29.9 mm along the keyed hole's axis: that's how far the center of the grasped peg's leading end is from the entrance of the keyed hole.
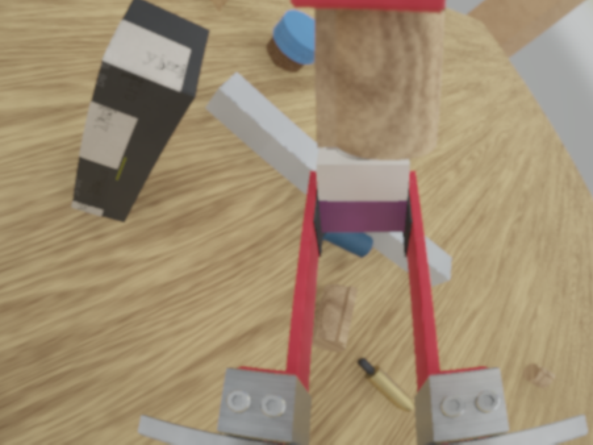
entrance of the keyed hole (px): (362, 145)

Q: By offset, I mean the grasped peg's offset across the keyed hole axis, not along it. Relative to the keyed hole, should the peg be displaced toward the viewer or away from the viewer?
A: Away from the viewer

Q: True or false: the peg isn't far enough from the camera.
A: True
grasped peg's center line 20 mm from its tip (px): (388, 26)

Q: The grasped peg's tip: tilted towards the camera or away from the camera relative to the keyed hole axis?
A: towards
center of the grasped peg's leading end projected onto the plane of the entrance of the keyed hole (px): (380, 256)
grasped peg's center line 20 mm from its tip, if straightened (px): (387, 28)

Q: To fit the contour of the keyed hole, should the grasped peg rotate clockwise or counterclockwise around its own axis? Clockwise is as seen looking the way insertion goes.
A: clockwise

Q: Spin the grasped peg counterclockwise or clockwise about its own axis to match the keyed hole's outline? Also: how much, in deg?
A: clockwise, 9°
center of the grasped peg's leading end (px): (385, 140)
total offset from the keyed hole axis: 50.7 mm
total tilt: 9°
